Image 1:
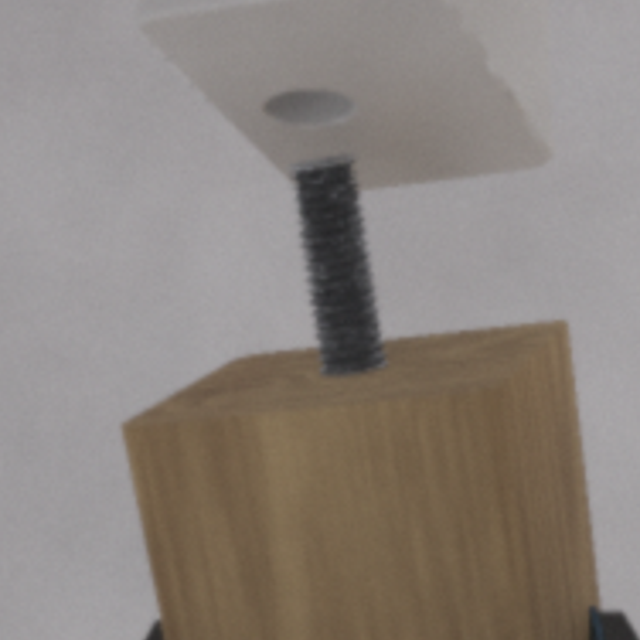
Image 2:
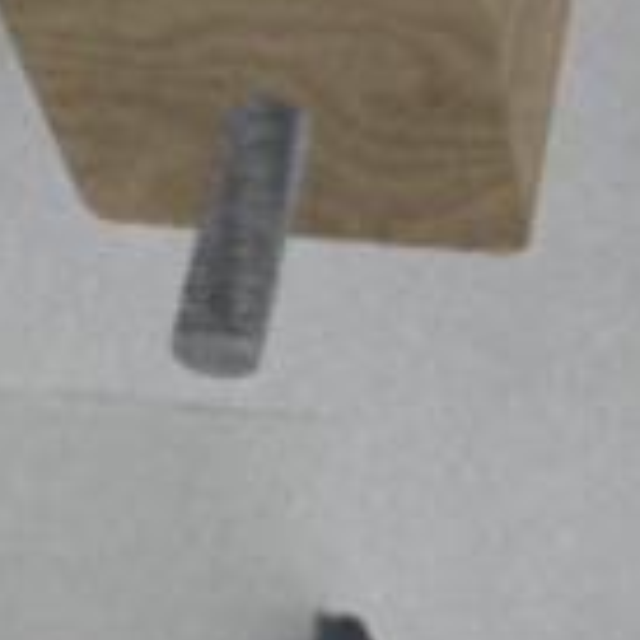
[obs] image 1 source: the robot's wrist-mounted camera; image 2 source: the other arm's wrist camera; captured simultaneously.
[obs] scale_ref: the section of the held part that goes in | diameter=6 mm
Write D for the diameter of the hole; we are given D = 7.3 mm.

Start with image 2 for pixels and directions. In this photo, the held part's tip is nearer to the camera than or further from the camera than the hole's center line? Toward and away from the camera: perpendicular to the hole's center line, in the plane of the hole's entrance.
further
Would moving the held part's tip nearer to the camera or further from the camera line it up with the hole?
nearer
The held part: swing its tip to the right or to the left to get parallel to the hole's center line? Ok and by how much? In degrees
right, 6°
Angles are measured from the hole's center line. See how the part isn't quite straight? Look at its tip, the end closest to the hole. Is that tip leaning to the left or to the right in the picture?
Left
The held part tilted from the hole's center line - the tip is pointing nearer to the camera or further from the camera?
nearer
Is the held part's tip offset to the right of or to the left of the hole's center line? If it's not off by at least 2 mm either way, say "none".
none
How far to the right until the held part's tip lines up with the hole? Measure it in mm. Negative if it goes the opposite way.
-1.1
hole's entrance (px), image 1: (310, 108)
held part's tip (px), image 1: (321, 160)
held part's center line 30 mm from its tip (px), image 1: (376, 510)
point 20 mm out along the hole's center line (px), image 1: (313, 345)
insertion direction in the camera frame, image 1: [-0.02, -0.99, 0.16]
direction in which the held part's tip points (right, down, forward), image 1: [-0.15, -0.95, -0.27]
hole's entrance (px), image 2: (190, 407)
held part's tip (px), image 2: (214, 358)
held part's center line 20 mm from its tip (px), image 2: (275, 86)
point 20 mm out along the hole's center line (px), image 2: (223, 82)
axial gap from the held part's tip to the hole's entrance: 3.1 mm
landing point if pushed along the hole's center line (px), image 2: (209, 408)
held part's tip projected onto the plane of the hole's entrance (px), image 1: (320, 124)
